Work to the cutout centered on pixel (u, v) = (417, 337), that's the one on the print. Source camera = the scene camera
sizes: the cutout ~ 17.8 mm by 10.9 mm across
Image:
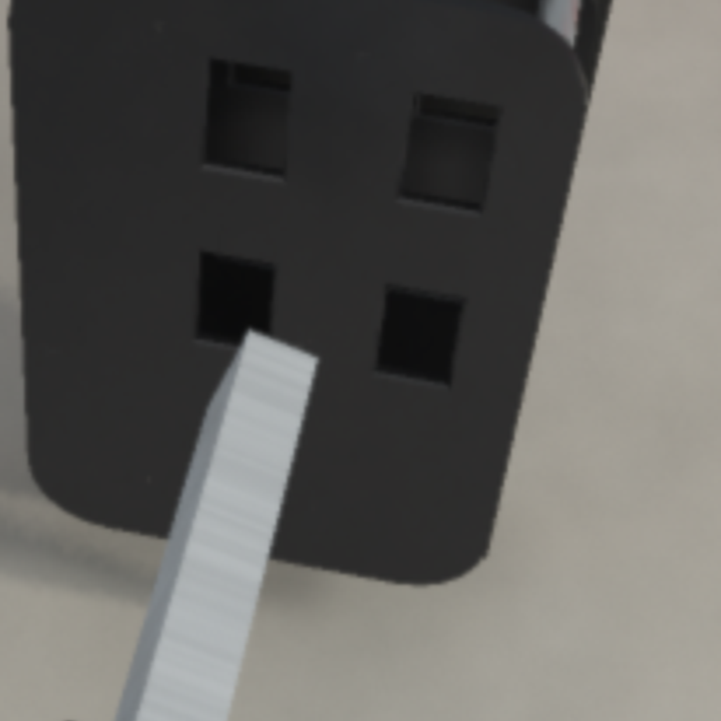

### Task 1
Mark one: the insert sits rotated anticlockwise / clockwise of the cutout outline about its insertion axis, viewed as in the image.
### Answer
clockwise
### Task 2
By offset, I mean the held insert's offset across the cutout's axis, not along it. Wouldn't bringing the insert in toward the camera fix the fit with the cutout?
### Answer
No
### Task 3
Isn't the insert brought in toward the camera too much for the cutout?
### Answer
Yes
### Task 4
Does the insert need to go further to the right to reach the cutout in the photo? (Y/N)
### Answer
Y
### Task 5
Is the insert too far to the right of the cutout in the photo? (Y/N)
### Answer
N
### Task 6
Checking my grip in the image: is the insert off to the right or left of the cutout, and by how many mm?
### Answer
Left, 19.0 mm
